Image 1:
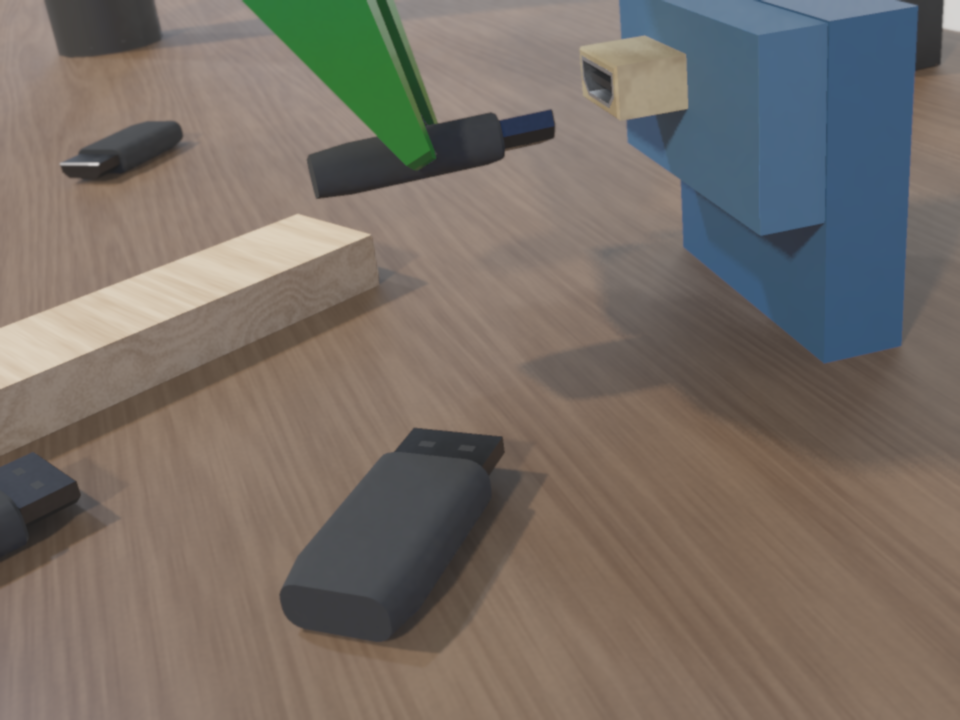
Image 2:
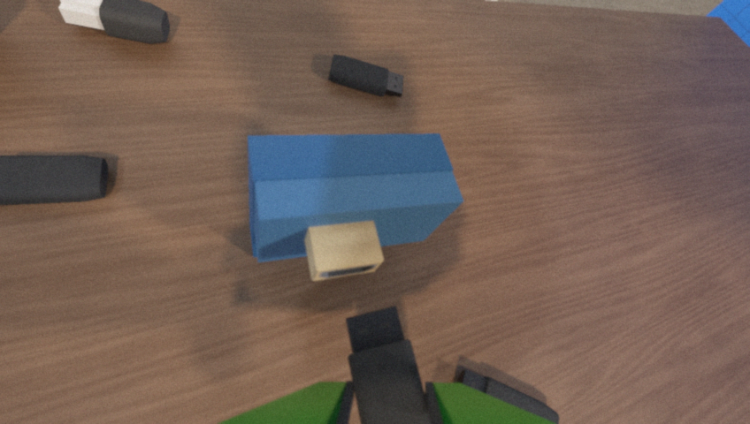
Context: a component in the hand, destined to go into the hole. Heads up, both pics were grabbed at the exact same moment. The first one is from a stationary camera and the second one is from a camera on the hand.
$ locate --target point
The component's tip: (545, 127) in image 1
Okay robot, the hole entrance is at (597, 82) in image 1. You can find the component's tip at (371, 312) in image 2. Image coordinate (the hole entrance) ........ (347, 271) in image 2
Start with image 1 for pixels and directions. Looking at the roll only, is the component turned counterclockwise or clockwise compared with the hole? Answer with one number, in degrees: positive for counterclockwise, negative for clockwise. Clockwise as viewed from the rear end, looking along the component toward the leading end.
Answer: +19.3

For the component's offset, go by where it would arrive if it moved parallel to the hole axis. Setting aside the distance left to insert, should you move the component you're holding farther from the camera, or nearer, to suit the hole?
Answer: Farther

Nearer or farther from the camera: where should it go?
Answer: farther

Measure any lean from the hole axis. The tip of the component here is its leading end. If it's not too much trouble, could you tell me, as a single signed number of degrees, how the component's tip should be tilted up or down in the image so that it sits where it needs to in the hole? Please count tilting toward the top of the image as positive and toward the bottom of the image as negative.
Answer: -1.9°
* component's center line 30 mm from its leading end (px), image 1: (367, 165)
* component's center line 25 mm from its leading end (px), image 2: (394, 413)
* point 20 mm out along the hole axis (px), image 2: (364, 347)
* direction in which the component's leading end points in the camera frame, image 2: [-0.23, -0.90, 0.36]
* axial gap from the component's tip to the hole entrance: 11.2 mm
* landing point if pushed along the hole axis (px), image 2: (361, 273)
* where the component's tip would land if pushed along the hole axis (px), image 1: (609, 115)

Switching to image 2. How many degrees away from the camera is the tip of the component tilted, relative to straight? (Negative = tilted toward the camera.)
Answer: -1.9°

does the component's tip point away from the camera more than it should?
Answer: no
